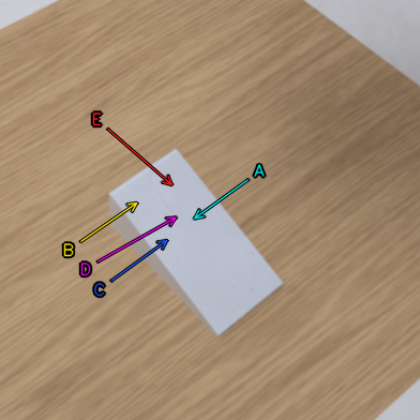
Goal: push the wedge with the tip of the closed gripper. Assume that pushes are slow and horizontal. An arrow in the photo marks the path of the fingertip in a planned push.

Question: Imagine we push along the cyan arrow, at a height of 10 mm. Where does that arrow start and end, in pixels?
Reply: From (248, 179) to (194, 218)

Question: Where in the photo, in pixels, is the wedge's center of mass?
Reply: (180, 229)

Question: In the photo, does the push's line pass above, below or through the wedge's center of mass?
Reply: Through it

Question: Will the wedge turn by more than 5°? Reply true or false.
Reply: false
